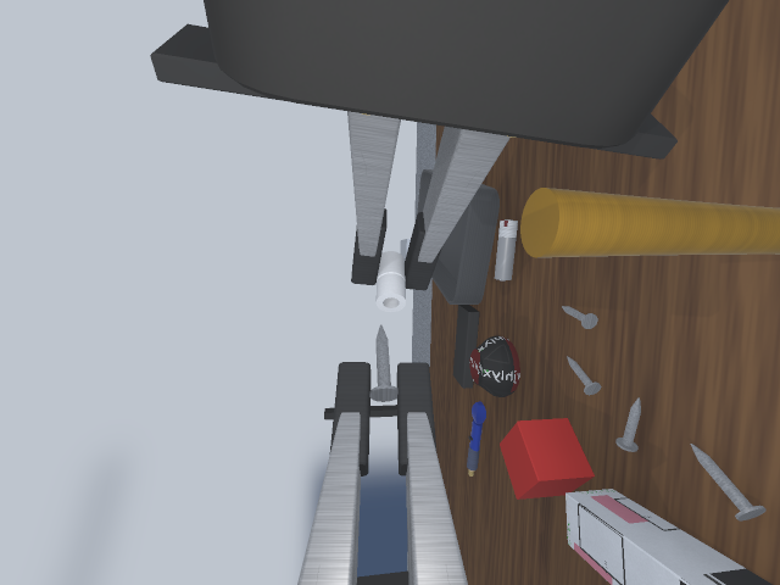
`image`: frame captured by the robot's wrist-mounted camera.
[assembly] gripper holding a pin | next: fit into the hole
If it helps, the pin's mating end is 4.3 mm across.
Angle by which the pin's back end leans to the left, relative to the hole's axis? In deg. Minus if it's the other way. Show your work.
Tip at x=381, y=325
20 mm back along its center line: x=383, y=374
If it were straight, that would be at x=380, y=374
The difference has a component of 3.3 px to the right
At about 3.06 px/mm, that's 3.3 / 3.06 = 1.1 mm
Its back end leans asin(1.1 / 20) = 3° that way, so its tip points to the left
Answer: -3
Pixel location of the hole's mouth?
x=391, y=303
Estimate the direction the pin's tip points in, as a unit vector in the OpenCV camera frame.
[-0.06, -0.75, 0.66]
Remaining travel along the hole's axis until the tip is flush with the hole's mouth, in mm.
10.6 mm
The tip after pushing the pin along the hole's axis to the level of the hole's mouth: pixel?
x=381, y=302
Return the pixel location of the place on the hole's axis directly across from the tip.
x=391, y=325
